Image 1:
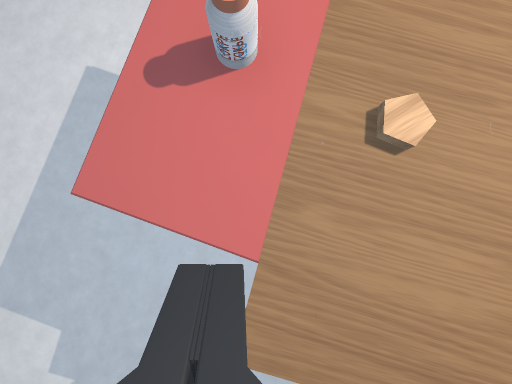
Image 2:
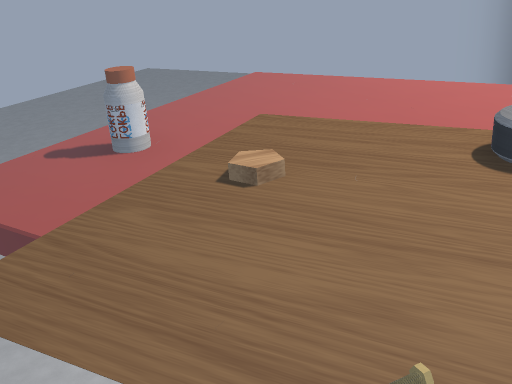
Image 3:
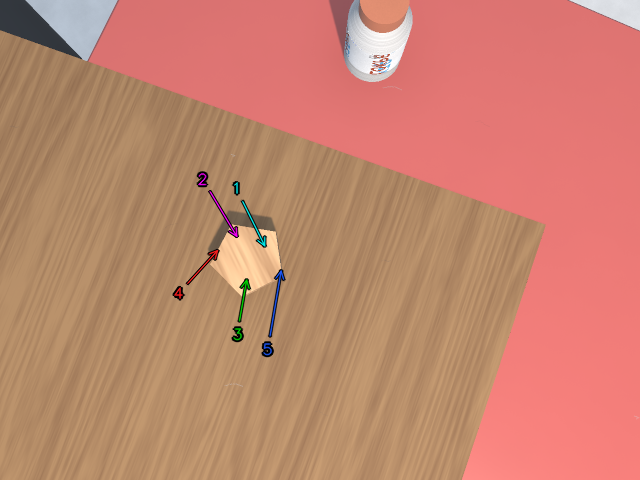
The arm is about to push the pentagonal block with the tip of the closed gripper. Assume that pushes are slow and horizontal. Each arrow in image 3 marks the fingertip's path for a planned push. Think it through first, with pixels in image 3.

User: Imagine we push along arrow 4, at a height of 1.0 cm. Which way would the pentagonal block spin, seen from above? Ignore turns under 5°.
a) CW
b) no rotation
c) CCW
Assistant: Center of mass: [249, 259]
Path: [187, 283] to [217, 250]
Looking along the push, its line passes 1.9 cm left of the center of mass.
Pushing on the left turns it clockwise.
Answer: a
